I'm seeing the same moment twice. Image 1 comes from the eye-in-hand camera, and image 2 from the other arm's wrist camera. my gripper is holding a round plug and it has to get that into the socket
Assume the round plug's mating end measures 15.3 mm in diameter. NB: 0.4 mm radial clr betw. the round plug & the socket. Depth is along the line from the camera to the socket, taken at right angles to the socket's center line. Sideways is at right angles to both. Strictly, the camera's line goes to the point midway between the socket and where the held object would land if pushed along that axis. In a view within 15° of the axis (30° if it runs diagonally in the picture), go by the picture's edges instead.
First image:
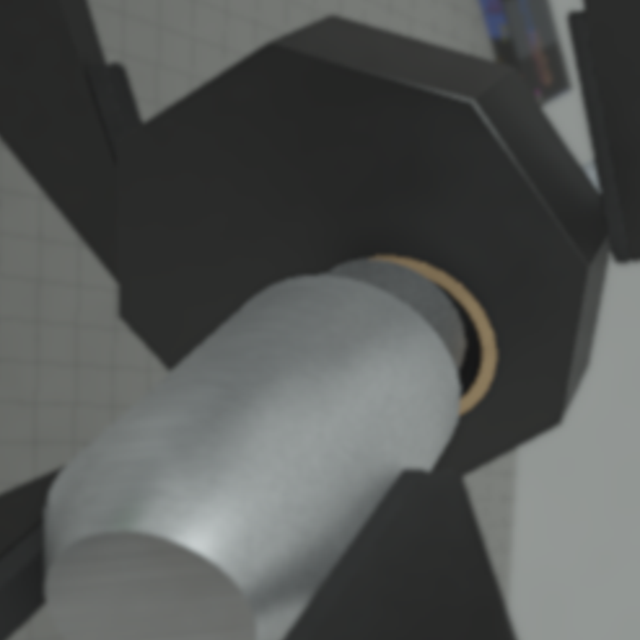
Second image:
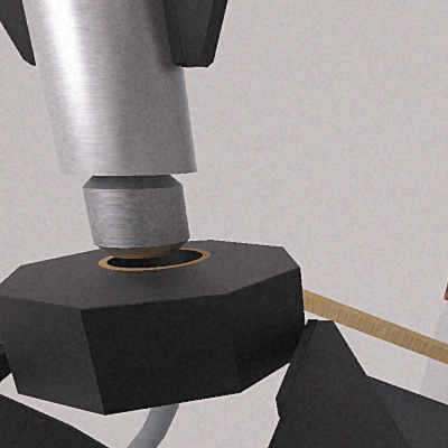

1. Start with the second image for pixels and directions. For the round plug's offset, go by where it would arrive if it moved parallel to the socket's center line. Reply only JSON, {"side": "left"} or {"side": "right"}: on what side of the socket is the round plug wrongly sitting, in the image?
{"side": "left"}
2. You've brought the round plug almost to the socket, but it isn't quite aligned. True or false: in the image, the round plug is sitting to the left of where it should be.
True
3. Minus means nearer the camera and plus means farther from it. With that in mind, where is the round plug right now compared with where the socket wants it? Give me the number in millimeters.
-2.4 mm
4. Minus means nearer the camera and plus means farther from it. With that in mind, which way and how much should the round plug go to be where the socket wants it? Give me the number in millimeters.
+2.4 mm
